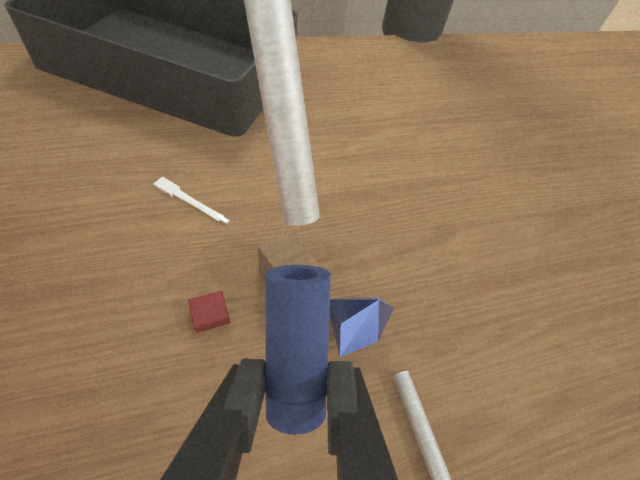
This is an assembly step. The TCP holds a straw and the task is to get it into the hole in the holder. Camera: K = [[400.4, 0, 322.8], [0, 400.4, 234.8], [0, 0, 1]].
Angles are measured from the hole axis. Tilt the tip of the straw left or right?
Left
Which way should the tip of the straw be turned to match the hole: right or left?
Left
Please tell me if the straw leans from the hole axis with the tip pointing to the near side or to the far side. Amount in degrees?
Far side, 13°
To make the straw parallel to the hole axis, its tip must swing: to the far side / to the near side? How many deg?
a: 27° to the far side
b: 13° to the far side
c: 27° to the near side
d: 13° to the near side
d
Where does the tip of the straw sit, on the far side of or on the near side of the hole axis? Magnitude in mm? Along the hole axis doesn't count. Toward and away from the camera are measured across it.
Near side, 1.1 mm
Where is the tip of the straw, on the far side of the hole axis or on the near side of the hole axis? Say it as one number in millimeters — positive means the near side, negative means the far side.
1.1
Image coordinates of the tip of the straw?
x=301, y=217
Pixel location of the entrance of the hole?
x=298, y=273
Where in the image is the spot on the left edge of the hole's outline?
x=278, y=273
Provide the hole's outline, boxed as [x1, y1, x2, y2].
[278, 268, 317, 279]
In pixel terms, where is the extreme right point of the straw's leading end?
x=319, y=215
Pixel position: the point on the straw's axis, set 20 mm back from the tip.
x=288, y=135
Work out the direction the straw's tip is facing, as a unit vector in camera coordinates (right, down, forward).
[0.12, 0.90, 0.43]
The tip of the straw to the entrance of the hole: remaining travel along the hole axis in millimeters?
14.5 mm
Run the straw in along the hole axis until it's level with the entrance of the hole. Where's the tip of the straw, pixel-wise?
x=300, y=275
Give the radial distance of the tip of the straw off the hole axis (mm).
1.3 mm
